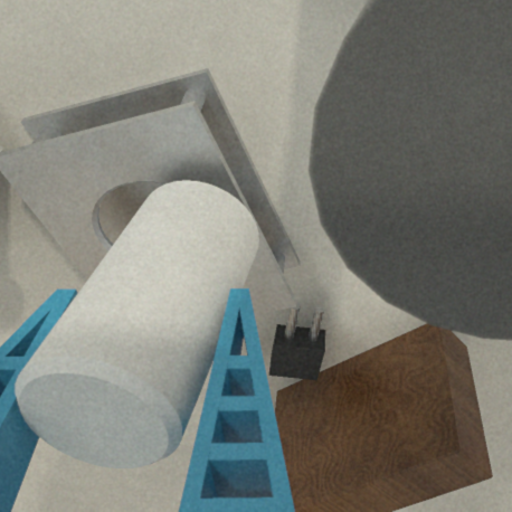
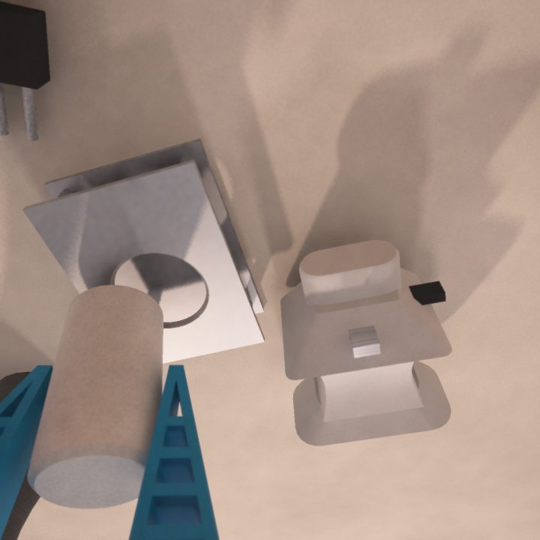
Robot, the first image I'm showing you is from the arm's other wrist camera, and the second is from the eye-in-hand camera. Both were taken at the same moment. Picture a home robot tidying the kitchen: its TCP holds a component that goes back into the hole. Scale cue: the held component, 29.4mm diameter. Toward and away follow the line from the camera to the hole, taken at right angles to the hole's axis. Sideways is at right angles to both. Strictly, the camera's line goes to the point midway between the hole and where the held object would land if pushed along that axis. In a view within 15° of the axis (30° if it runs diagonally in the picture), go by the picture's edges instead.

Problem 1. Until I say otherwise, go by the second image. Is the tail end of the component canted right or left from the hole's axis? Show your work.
Tip at [116, 315]
50 mm back along its center line: [97, 465]
If it were straight, that would be at [63, 459]
The difference has a component of 34.3 px right
At about 4.42 px/mm, that's 34.3 / 4.42 = 7.8 mm
Its tail end leans asin(7.8 / 50) = 9° that way, so its tip points left
So: right
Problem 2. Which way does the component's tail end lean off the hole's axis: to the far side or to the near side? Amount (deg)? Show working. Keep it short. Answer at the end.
If it were straight, the component would be seen about 45° from end-on
It's seen about 46° from end-on
Its tail end leans 46 - 45 = 1° to the far side, so its tip points to the near side
So: far side, 1 degree
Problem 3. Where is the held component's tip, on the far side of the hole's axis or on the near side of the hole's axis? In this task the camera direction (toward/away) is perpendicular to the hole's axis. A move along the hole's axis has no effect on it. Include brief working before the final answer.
The second image: tip at [116, 315], hole at [159, 292]
The first image: tip at [202, 226], hole at [155, 229]
Let g be the gap along the axis, d the offset away from the second image's camera, and s the offset to the right in the second image
s ≈ -10.7 mm
In the second image it looks 10.2 mm out along the axis: 0.65 g + 0.76 d + 0.04 s = 10.2
In the first image it looks -4.1 mm out along the axis: 0.71 g - 0.7 d + 0.04 s = -4.1
Solving: g = 4.7 mm, d = 10.0 mm
So: far side
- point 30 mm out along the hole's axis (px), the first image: [120, 323]
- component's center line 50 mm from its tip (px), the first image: [106, 401]
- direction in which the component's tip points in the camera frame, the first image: [0.12, -0.53, 0.84]
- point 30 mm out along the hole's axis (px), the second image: [141, 363]
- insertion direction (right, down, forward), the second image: [-0.02, -0.59, 0.80]
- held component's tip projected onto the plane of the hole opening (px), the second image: [120, 305]
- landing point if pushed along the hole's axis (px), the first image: [206, 213]
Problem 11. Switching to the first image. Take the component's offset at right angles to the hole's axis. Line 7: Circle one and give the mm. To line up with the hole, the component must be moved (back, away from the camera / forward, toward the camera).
Back, away from the camera, 10.1 mm
